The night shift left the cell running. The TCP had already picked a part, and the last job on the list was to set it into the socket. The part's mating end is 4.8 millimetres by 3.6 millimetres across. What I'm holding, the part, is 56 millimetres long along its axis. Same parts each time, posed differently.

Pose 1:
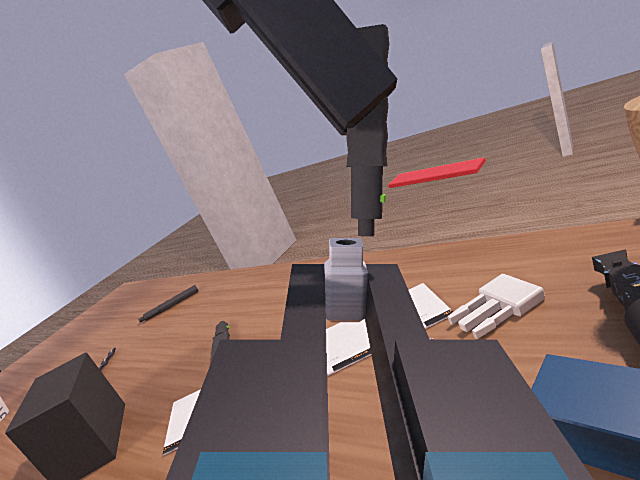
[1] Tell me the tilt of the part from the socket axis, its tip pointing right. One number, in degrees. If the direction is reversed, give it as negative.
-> 1
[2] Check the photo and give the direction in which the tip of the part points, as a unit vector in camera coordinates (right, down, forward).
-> [0.01, 0.99, 0.13]
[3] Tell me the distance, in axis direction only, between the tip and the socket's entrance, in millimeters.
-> 2

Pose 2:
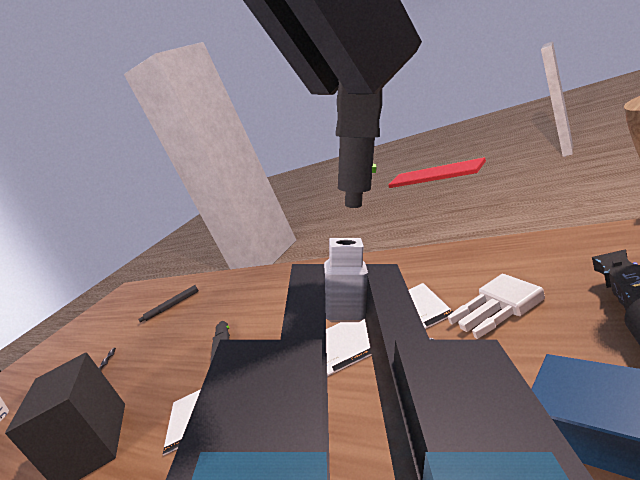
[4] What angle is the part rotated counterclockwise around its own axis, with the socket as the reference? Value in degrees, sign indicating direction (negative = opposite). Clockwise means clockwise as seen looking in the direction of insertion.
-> 1
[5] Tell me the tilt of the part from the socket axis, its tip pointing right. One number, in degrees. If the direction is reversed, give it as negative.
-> -2
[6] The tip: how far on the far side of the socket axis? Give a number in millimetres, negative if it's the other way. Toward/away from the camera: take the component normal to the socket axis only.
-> -1
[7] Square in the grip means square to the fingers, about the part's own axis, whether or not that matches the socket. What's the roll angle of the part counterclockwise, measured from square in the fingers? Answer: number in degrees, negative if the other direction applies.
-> -27
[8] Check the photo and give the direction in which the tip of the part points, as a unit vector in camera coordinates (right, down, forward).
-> [-0.02, 0.89, 0.45]
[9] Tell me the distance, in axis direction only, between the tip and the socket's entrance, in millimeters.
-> 11

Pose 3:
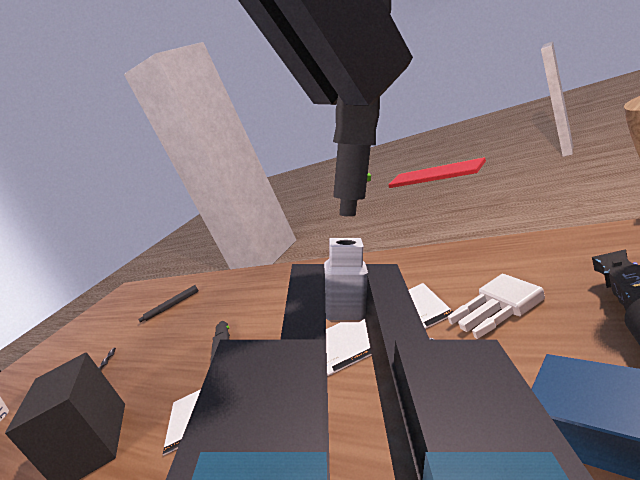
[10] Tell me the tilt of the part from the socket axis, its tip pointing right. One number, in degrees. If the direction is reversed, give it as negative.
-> -4
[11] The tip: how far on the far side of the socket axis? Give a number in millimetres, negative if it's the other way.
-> -1
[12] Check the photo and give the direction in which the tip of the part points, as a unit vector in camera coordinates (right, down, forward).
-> [-0.08, 0.95, 0.29]
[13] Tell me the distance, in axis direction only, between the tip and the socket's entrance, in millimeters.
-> 9

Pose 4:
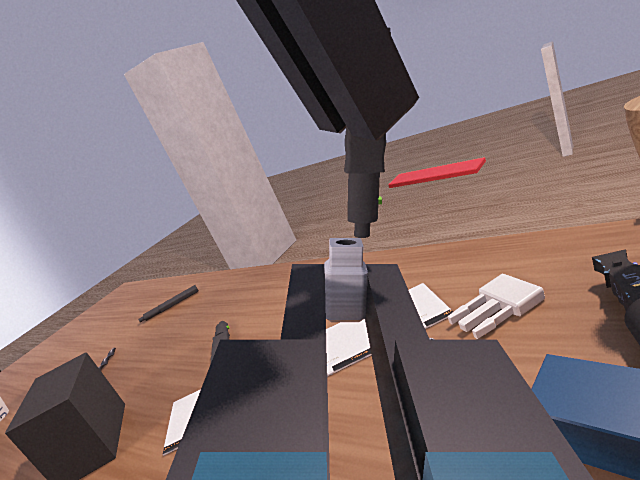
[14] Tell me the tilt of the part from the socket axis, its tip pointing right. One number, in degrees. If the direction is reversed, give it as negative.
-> 0
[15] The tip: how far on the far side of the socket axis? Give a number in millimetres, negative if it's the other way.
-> 6
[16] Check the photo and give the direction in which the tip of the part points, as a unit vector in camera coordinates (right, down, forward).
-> [0.00, 0.93, 0.36]
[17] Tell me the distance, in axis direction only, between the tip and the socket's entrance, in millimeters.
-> 0

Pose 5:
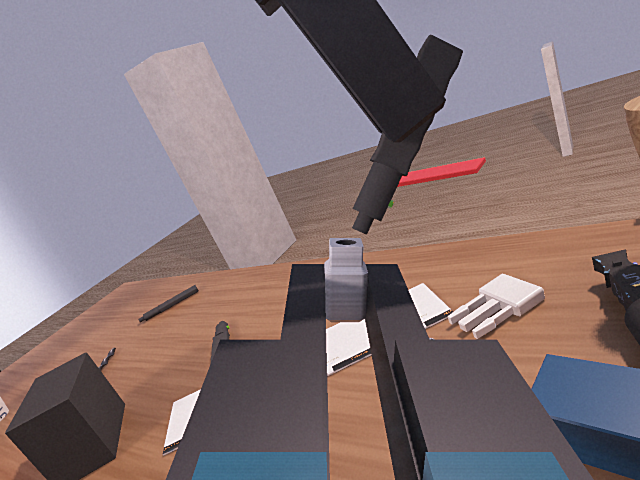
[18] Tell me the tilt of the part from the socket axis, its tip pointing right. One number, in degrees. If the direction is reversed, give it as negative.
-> -23
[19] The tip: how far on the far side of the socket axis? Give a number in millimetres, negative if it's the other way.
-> 0
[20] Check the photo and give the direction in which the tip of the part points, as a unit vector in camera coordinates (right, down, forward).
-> [-0.41, 0.91, 0.10]
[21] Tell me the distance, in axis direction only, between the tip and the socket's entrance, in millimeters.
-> 3

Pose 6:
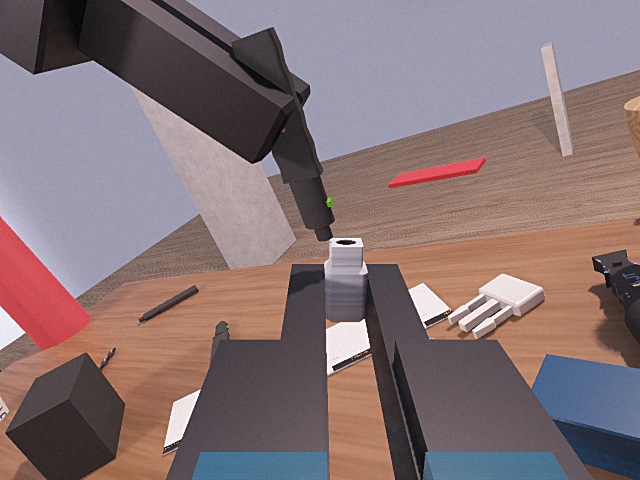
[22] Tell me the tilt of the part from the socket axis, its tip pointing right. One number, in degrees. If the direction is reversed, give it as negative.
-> 18
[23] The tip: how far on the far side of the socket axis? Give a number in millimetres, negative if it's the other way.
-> 1
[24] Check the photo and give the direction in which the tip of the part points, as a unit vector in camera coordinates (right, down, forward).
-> [0.31, 0.85, 0.43]
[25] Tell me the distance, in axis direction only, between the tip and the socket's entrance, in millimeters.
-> 1
